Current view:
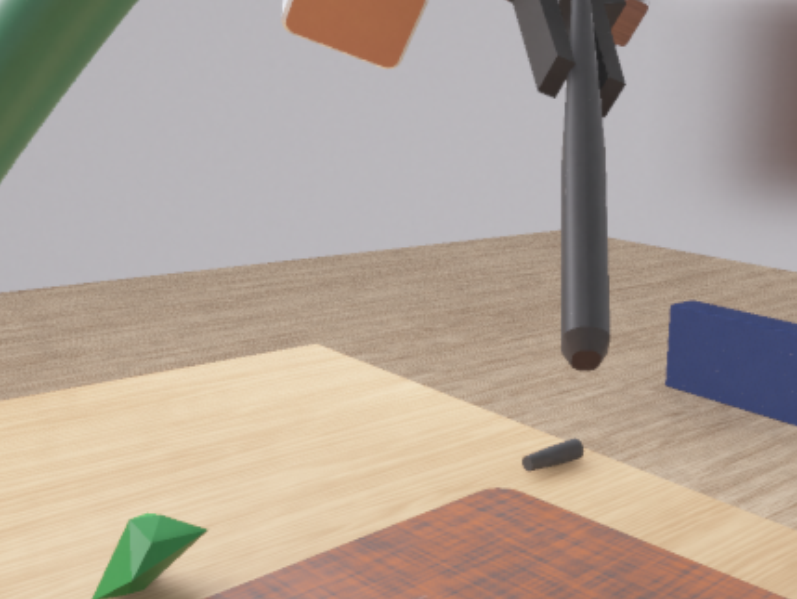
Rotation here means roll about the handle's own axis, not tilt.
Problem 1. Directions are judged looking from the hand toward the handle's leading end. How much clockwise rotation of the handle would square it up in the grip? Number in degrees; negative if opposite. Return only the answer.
-27
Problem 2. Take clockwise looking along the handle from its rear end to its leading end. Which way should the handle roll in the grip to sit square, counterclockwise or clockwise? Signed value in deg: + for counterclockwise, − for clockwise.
27
